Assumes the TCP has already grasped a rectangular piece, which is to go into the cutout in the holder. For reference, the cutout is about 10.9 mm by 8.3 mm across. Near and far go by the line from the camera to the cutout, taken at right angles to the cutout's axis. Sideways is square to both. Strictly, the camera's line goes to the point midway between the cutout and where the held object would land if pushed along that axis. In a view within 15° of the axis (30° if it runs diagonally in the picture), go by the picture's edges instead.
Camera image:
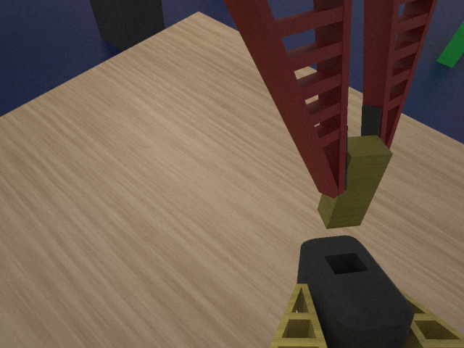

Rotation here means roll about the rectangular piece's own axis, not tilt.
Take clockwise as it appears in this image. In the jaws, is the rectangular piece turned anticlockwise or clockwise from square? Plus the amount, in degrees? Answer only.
clockwise, 30°
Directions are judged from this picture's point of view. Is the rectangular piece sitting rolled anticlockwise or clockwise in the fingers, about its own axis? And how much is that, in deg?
clockwise, 30°
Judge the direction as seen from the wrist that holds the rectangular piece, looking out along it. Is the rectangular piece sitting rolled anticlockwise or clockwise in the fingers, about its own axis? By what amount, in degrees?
clockwise, 30°
